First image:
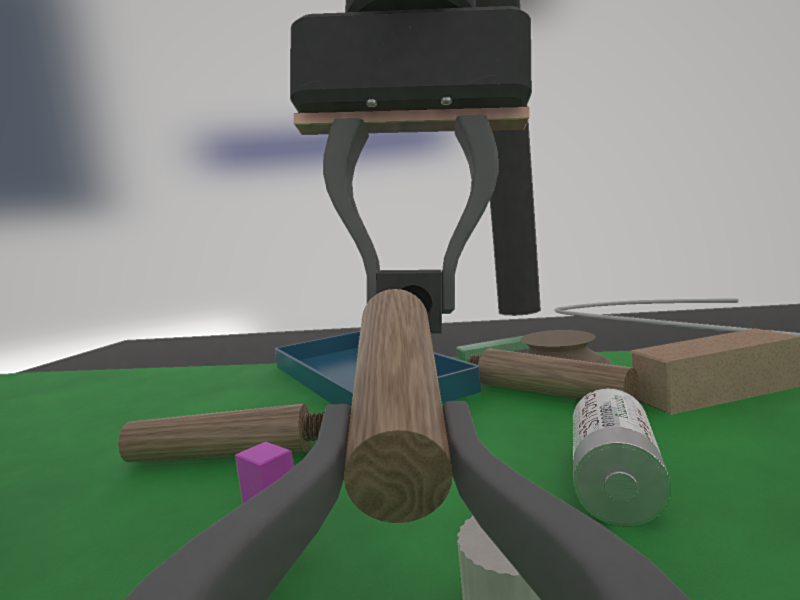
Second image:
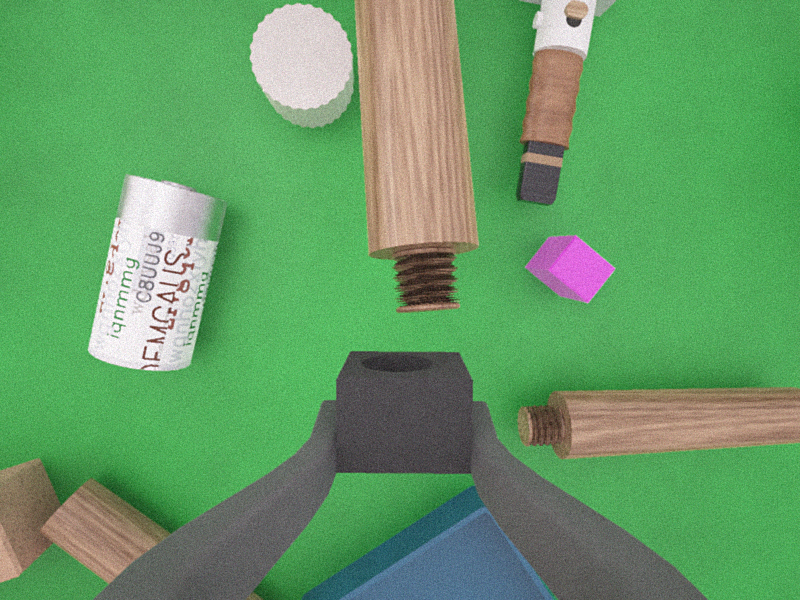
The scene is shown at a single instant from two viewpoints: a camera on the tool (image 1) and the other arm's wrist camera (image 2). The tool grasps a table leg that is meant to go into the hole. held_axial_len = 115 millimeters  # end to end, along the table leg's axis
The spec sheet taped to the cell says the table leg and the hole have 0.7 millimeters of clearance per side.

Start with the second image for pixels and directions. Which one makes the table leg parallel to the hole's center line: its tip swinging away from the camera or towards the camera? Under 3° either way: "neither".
away
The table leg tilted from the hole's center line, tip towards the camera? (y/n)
yes
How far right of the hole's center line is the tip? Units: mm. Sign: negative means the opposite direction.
7.2
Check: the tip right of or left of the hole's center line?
right
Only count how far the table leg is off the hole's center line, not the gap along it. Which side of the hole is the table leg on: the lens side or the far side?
the far side
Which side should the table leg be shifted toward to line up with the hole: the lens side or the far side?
the lens side
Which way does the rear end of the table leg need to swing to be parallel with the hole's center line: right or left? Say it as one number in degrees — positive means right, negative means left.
5
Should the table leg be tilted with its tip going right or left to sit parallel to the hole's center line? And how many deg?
left, 5°
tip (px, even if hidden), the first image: [394, 310]
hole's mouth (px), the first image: [412, 304]
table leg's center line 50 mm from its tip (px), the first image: [395, 356]
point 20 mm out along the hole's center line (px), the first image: [410, 310]
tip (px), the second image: [428, 310]
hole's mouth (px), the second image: [397, 362]
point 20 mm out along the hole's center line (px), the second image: [398, 279]
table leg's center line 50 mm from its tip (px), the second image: [412, 105]
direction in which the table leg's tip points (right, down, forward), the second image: [0.08, 1.00, -0.04]
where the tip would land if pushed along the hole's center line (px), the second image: [427, 362]
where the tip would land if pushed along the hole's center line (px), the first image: [396, 306]
